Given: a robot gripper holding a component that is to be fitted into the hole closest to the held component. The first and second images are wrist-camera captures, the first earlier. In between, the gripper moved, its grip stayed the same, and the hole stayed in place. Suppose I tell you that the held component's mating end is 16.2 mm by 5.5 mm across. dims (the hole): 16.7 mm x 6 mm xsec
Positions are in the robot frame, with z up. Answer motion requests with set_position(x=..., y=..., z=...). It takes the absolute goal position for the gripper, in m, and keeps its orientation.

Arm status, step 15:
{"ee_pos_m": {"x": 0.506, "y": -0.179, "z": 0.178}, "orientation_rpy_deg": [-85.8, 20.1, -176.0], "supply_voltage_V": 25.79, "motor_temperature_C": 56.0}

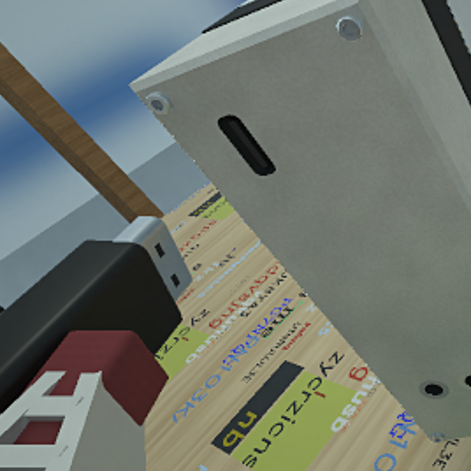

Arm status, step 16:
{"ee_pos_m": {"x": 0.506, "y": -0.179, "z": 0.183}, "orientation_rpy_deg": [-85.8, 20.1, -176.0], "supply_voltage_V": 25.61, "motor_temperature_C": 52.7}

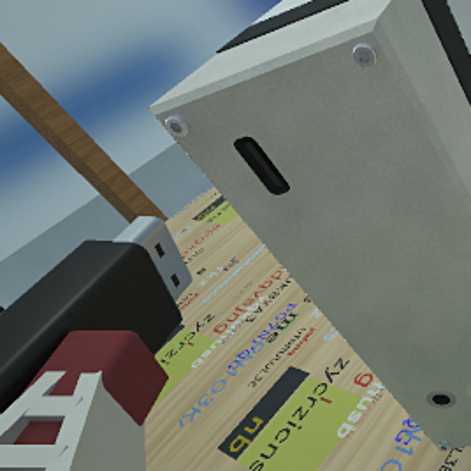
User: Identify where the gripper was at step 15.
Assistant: {"x": 0.506, "y": -0.179, "z": 0.178}

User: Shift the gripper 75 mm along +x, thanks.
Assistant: set_position(x=0.581, y=-0.179, z=0.183)
